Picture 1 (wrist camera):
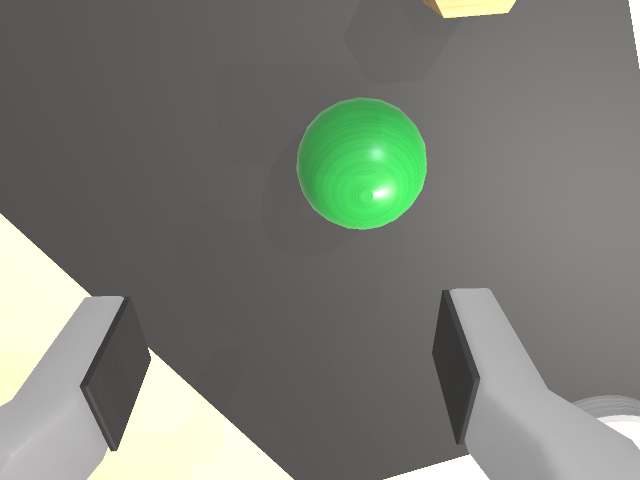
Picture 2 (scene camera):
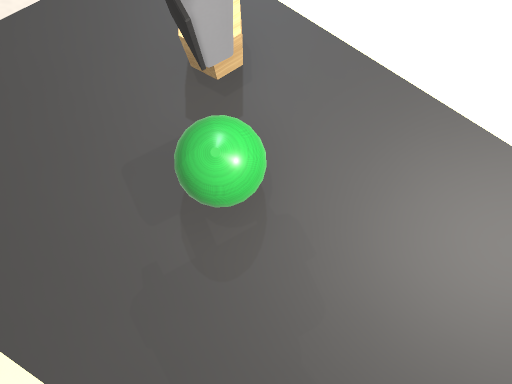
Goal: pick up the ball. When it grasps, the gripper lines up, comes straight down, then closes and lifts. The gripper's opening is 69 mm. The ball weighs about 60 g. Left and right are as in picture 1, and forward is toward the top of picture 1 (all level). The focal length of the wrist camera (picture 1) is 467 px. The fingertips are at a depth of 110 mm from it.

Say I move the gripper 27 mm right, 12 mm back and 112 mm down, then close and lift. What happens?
It's held firmly, and lifts cleanly.
